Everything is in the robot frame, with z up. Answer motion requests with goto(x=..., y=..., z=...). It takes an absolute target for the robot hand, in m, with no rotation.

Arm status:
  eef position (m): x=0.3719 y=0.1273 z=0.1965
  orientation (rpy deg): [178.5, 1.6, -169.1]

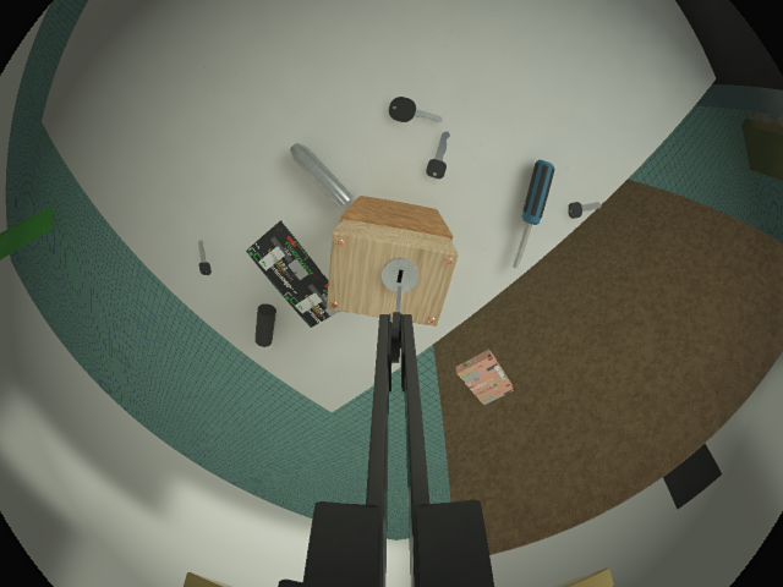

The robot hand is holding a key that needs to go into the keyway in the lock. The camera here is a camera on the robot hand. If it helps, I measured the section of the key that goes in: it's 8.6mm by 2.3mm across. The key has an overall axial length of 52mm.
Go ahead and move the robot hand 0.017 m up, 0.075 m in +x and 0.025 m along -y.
goto(x=0.4469, y=0.1023, z=0.2135)
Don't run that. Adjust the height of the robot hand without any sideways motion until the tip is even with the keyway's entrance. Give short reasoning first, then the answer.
Now at x=0.3719 y=0.1273 z=0.1965
Move by x=0.0000 y=0.0000 z=-0.0203
x: 0.3719 + 0.0000 = 0.3719
y: 0.1273 + 0.0000 = 0.1273
z: 0.1965 - 0.0203 = 0.1762
=> goto(x=0.3719, y=0.1273, z=0.1762)
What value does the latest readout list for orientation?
[178.5, 1.6, -169.1]
